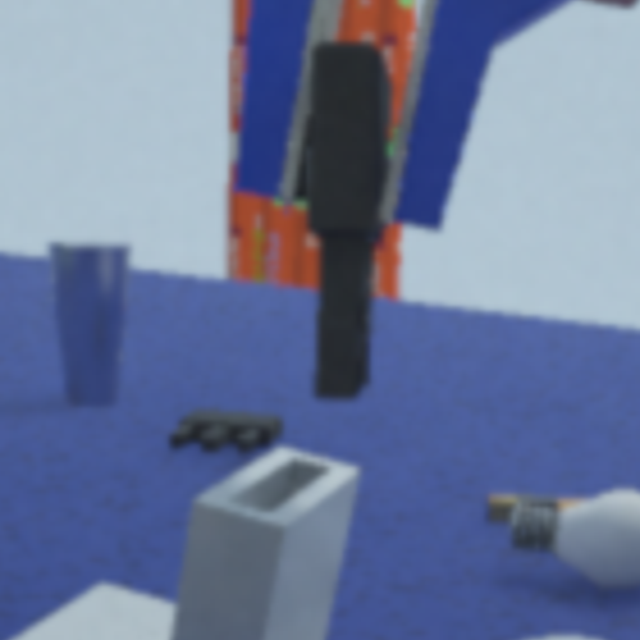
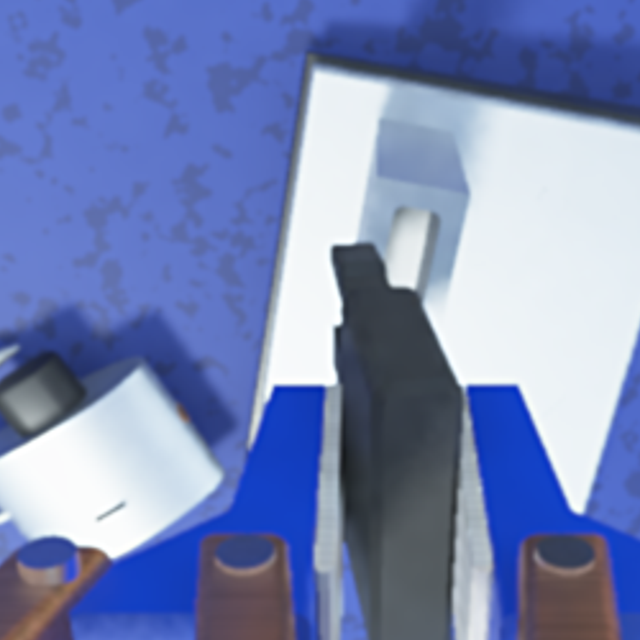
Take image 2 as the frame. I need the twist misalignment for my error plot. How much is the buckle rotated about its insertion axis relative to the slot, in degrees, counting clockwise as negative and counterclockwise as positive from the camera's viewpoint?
10.7°
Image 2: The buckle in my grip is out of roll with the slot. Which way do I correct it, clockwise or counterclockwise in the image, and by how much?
Clockwise, by 10.7°.
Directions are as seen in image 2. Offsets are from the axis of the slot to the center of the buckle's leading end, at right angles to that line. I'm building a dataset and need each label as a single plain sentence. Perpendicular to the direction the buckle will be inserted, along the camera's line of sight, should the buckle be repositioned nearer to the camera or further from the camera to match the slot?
It should be repositioned further from the camera.
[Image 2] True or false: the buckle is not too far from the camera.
True
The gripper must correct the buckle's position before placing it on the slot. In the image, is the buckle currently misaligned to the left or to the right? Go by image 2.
To the left
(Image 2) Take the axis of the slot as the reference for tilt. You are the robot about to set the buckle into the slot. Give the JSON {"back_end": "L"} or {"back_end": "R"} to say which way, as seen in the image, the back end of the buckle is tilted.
{"back_end": "R"}
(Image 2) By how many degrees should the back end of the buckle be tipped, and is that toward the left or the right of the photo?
9.8°, toward the left.
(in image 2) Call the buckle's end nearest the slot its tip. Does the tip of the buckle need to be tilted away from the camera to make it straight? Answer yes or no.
yes
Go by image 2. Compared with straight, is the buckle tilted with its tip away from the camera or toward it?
It's tilted with its tip toward the camera.
